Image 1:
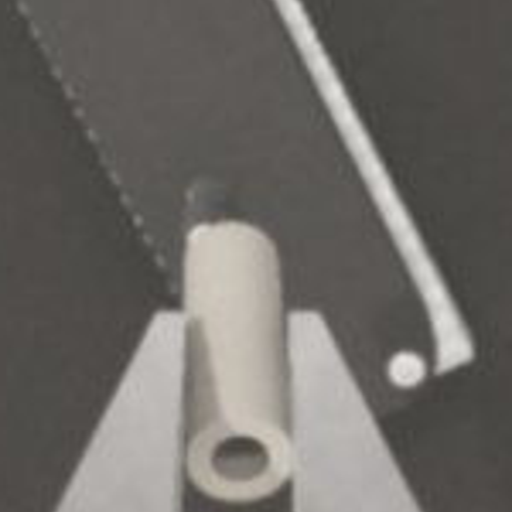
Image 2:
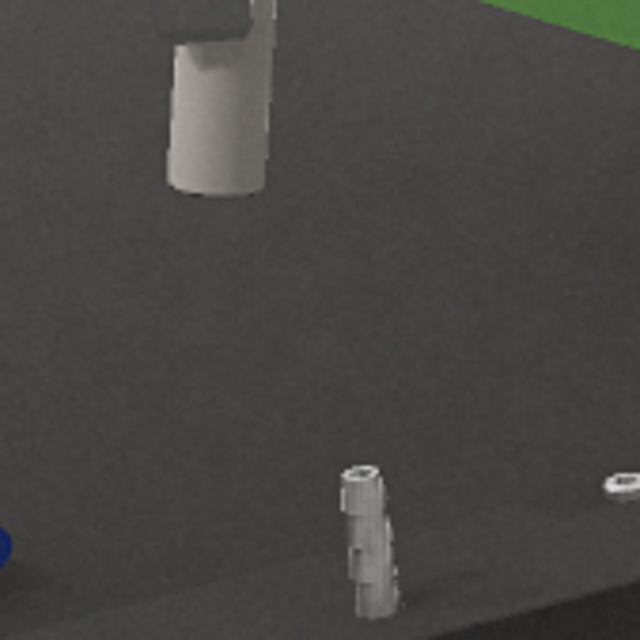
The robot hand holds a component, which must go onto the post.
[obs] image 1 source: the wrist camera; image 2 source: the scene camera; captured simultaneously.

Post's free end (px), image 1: (204, 240)
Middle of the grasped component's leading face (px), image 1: (230, 259)
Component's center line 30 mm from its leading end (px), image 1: (240, 456)
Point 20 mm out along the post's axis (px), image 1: (201, 312)
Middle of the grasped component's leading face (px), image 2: (215, 184)
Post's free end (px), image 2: (360, 473)
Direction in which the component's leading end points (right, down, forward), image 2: [-0.08, 0.96, 0.28]
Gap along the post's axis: 31 mm
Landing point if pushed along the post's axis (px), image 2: (256, 471)
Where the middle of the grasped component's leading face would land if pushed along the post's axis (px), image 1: (231, 155)
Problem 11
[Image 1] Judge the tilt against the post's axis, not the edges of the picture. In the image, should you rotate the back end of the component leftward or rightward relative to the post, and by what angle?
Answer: Leftward, 2°
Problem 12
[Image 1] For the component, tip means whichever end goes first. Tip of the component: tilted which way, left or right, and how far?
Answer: 2° to the left
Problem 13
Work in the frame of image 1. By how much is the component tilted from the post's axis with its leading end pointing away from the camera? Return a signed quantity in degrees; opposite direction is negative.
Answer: -11
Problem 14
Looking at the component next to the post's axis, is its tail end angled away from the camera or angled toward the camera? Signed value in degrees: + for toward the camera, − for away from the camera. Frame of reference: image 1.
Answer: -11
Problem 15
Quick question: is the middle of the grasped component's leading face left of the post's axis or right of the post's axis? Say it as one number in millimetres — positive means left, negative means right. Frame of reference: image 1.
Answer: -3
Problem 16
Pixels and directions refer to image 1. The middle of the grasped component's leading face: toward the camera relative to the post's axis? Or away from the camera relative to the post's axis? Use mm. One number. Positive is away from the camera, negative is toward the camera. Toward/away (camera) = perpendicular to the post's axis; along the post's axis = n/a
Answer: -11
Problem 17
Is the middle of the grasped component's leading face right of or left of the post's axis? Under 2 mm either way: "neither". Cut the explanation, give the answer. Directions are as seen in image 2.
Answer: Left
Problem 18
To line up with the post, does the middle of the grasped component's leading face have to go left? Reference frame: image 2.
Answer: No
